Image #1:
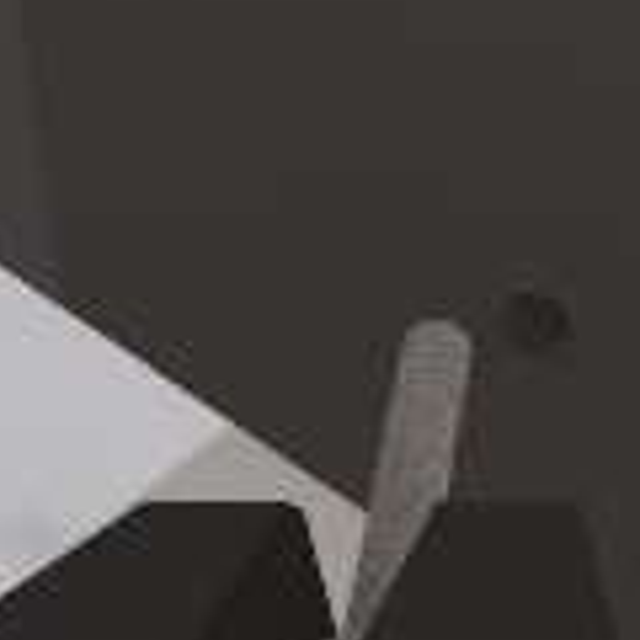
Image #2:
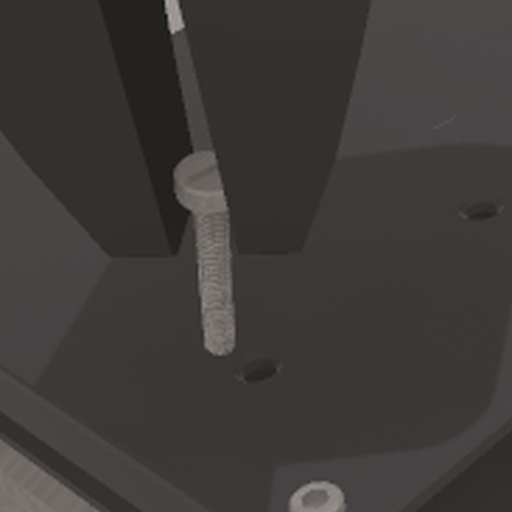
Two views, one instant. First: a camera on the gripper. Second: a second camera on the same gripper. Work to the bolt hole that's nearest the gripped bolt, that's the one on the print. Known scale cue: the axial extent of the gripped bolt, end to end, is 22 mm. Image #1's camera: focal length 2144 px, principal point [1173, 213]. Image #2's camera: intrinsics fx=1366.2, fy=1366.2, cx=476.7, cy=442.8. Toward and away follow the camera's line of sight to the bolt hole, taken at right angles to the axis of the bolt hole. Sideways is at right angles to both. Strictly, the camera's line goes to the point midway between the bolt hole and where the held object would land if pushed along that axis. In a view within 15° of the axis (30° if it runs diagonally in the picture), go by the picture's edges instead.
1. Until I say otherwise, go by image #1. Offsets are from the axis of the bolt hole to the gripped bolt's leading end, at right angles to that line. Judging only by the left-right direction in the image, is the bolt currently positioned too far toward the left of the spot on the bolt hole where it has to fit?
Yes
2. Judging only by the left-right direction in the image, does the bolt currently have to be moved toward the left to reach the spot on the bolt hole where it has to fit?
No
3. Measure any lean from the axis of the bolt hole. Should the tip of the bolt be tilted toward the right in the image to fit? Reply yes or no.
yes
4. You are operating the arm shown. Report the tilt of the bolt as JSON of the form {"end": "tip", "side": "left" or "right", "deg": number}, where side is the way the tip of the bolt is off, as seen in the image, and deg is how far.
{"end": "tip", "side": "left", "deg": 16}
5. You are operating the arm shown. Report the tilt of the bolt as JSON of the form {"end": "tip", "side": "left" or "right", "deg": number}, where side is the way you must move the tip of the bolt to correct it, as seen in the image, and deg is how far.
{"end": "tip", "side": "right", "deg": 16}
